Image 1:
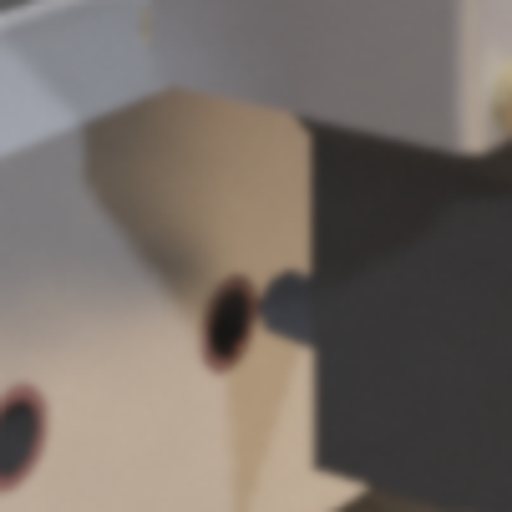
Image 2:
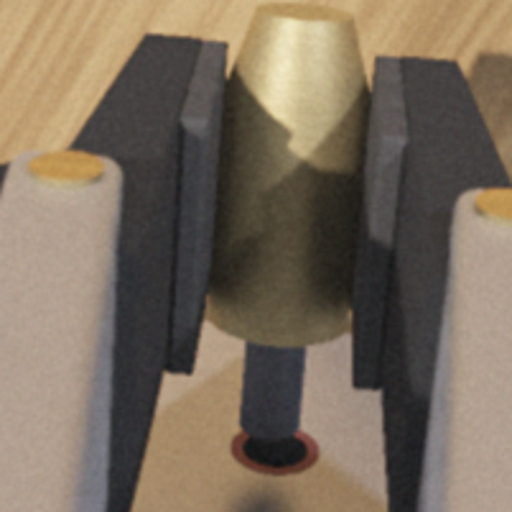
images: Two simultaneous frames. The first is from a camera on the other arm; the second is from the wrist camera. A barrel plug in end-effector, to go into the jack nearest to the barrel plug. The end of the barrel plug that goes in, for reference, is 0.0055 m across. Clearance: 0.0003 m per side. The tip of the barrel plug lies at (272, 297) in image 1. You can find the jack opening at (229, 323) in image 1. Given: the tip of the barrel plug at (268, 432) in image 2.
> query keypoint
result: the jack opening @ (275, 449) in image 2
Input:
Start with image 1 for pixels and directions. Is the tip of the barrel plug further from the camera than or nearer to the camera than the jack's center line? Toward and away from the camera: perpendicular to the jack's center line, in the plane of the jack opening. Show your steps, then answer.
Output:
Image 1: leading end at (272, 297), jack at (229, 323)
Image 2: leading end at (268, 432), jack at (275, 449)
Let g be the gap along the axis, d the offset away from image 1's camera, and s the offset downward in image 1
s ≈ -3.0 mm
In image 1 it looks 2.7 mm out along the axis: 0.85 g + 0.52 d = 2.7
In image 2 it looks -0.7 mm across the axis (right is positive): -0.9 d + 0.43 s = -0.7
Solving: g = 3.6 mm, d = -0.7 mm
Answer: Nearer
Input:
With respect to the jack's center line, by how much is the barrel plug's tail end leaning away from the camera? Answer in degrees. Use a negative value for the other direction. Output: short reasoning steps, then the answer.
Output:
If it were straight, the barrel plug would be seen about 59° from end-on
It's seen about 62° from end-on
Its tail end leans 62 - 59 = 3° further from the camera, so its leading end points nearer to the camera
Answer: 3
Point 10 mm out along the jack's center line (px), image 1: (333, 353)
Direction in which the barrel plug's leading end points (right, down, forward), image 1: [-0.81, -0.32, 0.49]
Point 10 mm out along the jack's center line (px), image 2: (283, 354)
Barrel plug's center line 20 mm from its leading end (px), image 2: (286, 220)
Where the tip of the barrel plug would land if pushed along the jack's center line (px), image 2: (265, 467)
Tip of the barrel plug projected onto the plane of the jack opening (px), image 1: (234, 287)
